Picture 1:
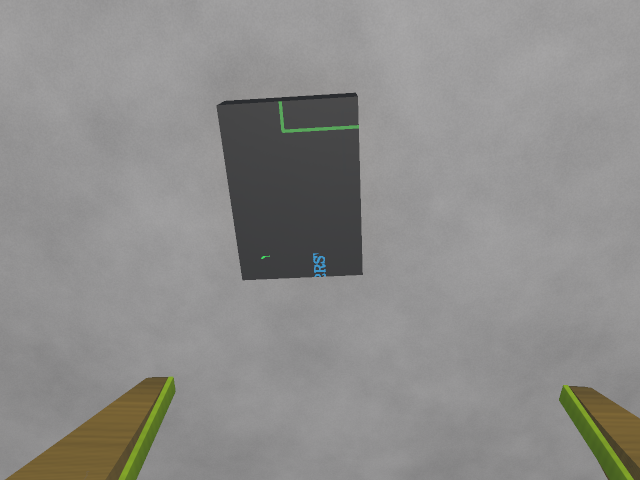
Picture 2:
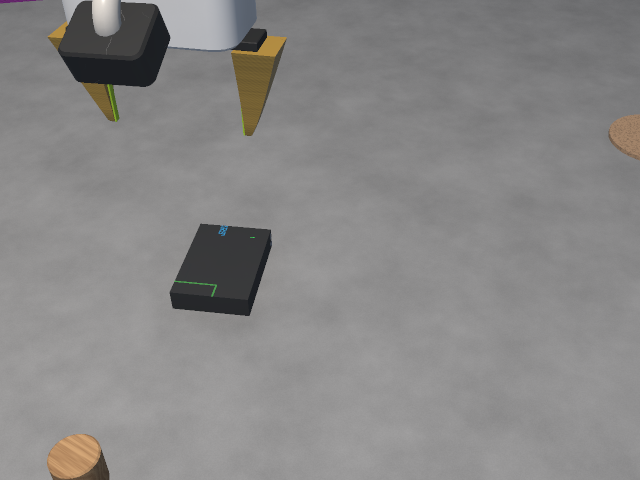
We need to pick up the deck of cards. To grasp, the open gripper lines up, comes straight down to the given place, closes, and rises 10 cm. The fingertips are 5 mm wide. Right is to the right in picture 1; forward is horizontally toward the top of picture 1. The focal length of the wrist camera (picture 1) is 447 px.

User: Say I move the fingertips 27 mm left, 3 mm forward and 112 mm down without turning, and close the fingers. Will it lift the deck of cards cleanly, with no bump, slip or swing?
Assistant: Yes.

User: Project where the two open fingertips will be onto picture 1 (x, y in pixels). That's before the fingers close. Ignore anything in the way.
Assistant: [194, 213] and [390, 216]

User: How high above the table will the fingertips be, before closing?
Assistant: 9 mm
